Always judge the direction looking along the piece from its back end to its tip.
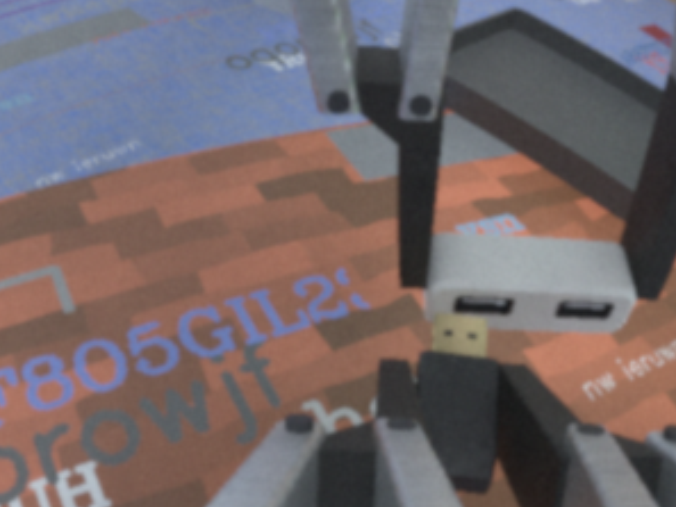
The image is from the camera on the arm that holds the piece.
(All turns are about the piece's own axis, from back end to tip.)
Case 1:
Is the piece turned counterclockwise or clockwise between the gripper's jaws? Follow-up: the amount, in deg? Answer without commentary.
0°
